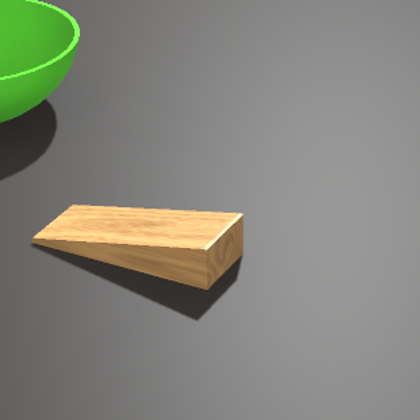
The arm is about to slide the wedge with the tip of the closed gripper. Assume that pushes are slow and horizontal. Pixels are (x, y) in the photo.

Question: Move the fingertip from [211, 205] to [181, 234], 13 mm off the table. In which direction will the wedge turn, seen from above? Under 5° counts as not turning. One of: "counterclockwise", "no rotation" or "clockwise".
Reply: clockwise
